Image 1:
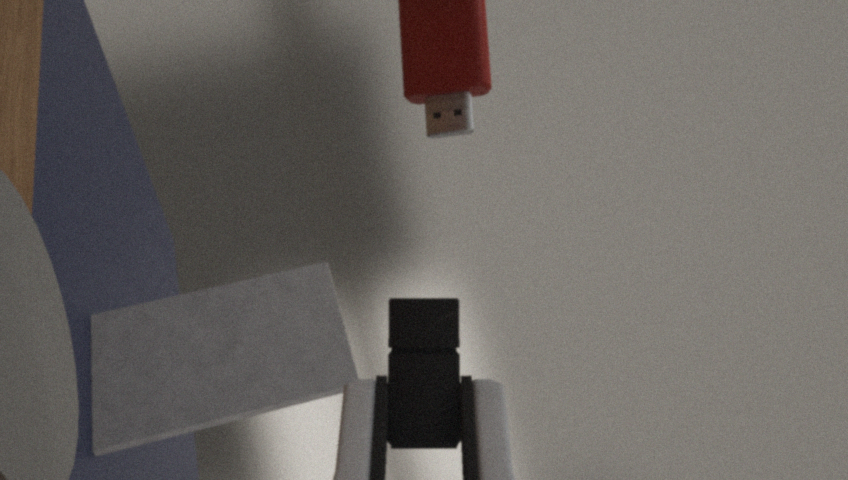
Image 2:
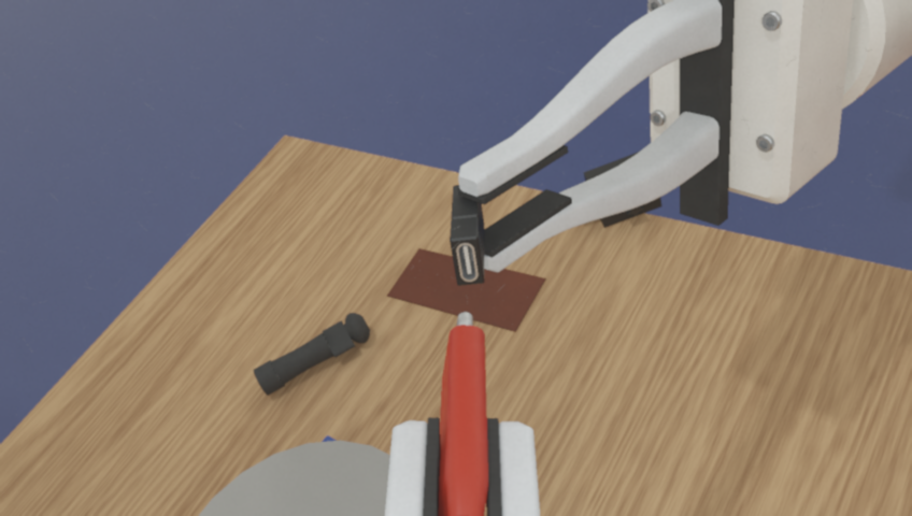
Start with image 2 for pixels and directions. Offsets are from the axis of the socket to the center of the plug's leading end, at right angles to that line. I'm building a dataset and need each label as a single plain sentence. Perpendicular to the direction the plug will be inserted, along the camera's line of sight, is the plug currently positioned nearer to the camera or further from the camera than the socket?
It is positioned nearer to the camera.
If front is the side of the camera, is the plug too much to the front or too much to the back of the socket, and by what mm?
Too much to the front, 5 mm.
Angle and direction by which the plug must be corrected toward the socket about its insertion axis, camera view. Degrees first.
15.2° counterclockwise
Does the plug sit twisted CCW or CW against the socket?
It sits twisted 15.2° CW.
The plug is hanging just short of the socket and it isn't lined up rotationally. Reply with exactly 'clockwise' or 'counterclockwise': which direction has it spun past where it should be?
clockwise
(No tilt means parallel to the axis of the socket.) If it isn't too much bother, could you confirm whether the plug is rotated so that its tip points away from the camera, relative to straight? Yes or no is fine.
No
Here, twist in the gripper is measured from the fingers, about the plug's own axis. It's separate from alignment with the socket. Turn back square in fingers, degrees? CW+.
-7.1°
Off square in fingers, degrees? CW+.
+7.1°
